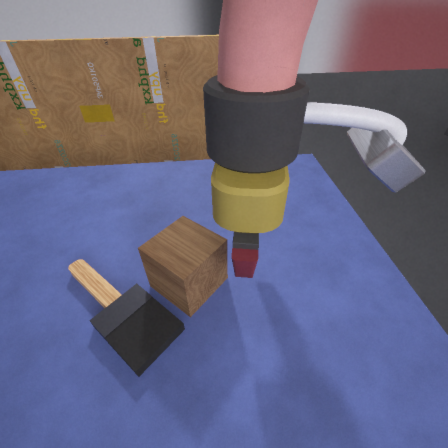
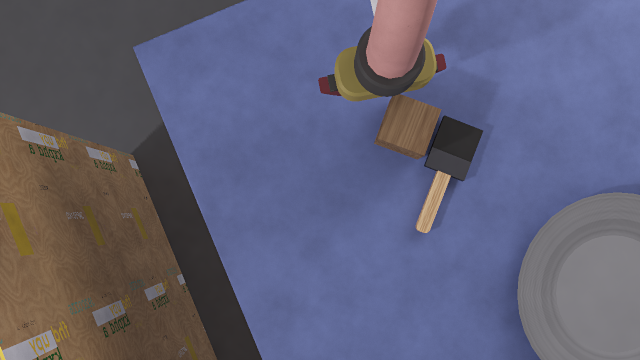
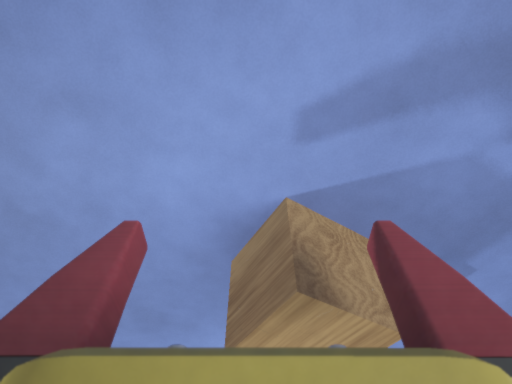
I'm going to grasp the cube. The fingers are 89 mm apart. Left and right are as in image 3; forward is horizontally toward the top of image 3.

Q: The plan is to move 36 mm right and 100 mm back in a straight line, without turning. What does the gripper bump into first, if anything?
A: The cube
